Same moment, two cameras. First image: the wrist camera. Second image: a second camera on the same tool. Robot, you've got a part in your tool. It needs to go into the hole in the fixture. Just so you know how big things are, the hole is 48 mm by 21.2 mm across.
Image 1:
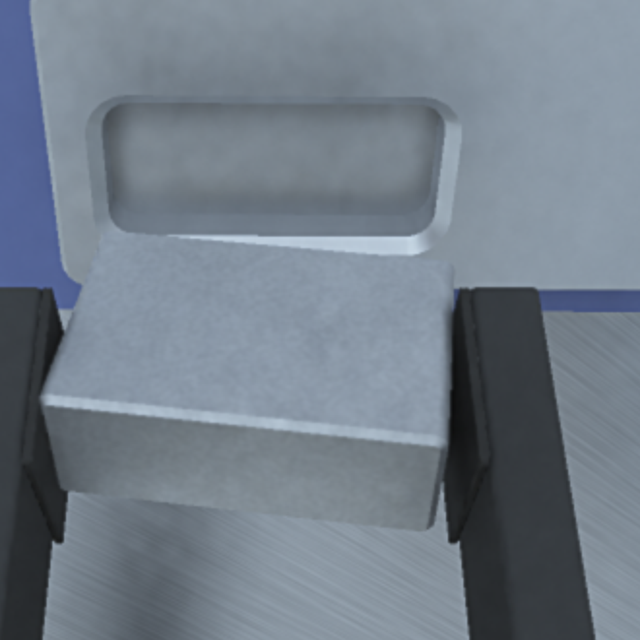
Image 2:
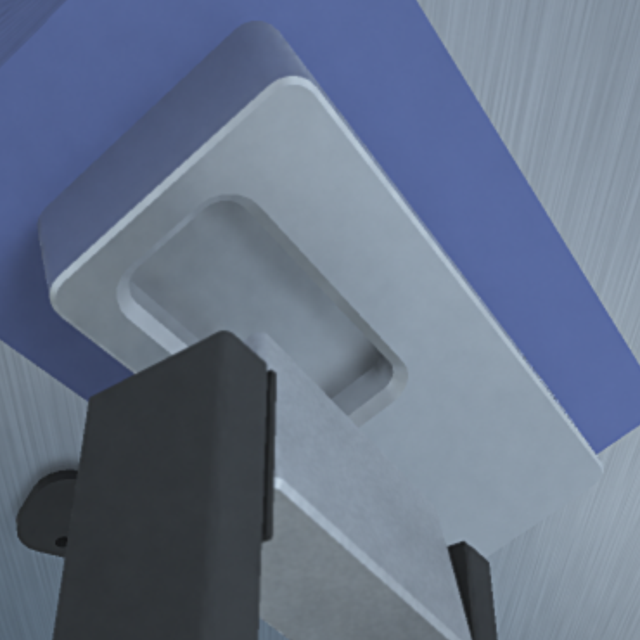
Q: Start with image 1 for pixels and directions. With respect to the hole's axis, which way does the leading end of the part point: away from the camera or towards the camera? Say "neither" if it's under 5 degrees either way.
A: towards
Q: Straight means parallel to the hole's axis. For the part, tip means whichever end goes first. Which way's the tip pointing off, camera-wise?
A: Toward the camera.
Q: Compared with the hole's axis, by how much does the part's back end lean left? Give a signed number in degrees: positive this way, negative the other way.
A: 9
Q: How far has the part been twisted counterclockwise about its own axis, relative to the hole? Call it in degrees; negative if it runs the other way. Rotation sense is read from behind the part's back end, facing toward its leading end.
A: 0
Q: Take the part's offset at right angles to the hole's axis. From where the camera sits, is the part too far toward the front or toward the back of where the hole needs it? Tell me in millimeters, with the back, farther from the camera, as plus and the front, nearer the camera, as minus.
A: +1.5 mm
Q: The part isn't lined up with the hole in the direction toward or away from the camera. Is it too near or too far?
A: Too far
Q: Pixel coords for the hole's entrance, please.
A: (272, 179)
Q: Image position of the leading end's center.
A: (275, 291)
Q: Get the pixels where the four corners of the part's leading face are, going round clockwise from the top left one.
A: (108, 231), (449, 261), (435, 348), (120, 318)
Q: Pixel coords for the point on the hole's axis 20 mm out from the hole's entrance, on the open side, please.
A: (274, 256)
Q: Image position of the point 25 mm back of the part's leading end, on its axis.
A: (244, 443)
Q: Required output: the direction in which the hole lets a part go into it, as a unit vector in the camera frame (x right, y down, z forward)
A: [0.00, -0.63, 0.78]
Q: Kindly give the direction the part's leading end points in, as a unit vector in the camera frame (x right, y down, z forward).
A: [0.15, -0.71, 0.69]
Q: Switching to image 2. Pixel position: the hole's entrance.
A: (275, 341)
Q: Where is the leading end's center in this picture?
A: (313, 455)
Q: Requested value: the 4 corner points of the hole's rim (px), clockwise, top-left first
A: (118, 293), (230, 195), (405, 382), (310, 454)
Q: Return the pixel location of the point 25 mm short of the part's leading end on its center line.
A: (332, 587)
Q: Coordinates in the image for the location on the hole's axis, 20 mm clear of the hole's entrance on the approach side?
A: (310, 422)
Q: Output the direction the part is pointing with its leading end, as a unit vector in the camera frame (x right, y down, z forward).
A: [-0.09, -0.70, 0.71]
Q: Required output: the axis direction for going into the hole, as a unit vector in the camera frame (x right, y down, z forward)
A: [-0.28, -0.71, 0.65]
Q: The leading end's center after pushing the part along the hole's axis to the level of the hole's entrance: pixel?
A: (268, 347)
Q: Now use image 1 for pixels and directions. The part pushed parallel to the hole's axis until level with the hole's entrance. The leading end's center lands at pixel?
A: (273, 188)
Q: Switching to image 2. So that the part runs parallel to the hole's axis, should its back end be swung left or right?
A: right
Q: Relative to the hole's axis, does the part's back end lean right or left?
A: left
